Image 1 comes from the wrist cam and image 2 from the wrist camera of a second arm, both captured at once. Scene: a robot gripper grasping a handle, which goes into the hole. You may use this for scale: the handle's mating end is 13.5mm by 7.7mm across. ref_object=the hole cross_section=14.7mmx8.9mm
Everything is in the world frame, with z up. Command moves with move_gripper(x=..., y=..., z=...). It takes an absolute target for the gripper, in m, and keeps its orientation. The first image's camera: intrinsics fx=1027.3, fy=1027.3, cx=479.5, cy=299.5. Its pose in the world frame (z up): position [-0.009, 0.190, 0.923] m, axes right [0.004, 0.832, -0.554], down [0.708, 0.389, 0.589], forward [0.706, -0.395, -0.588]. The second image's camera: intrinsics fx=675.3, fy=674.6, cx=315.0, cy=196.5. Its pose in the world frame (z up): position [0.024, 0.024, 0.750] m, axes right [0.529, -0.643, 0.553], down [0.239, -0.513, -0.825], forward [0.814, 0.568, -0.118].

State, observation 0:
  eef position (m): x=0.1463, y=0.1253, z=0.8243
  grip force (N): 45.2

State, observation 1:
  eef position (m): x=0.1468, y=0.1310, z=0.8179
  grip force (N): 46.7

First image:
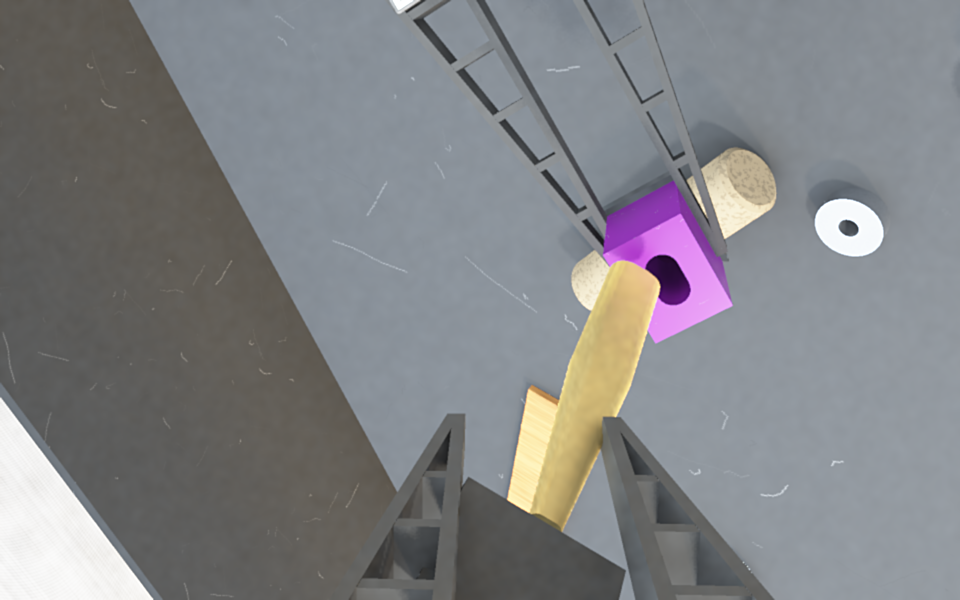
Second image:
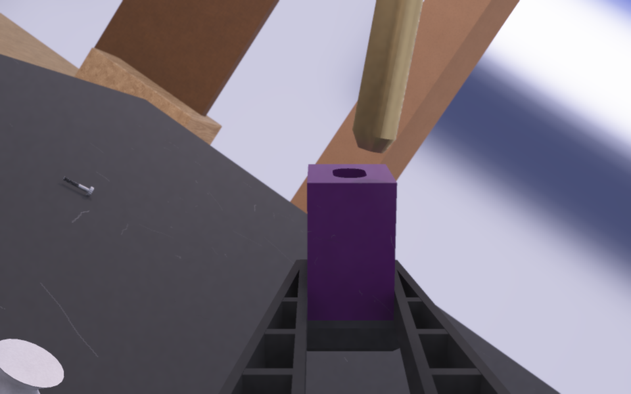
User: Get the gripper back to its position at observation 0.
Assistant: move_gripper(x=0.1463, y=0.1253, z=0.8243)
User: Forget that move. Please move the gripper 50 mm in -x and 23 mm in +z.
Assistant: move_gripper(x=0.0968, y=0.1310, z=0.8409)
